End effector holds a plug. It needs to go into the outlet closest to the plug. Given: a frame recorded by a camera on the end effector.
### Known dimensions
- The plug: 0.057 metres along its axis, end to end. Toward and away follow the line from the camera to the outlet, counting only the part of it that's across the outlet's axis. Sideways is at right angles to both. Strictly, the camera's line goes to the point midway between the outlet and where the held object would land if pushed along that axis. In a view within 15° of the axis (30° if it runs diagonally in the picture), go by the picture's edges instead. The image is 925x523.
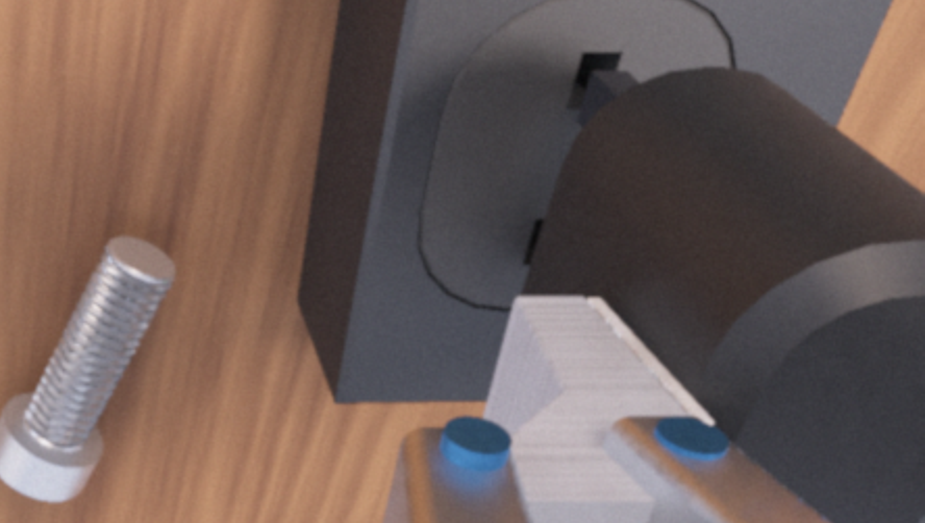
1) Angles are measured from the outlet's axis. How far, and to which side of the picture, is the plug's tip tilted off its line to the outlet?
3° to the right
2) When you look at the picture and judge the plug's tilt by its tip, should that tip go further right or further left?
The tip should go further left.
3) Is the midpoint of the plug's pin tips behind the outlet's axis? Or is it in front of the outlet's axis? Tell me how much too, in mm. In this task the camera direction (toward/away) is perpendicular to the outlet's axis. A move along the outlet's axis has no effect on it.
behind, 0.6 mm
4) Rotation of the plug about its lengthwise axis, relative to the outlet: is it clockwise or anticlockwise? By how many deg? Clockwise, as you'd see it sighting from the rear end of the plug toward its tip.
clockwise, 1°
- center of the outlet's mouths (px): (569, 165)
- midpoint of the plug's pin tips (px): (572, 179)
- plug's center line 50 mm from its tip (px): (778, 443)
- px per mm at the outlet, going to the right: 8.9
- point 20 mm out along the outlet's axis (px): (644, 244)
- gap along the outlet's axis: 1.9 mm
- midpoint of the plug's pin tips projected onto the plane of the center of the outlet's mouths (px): (566, 172)
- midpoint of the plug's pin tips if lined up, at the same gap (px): (575, 172)
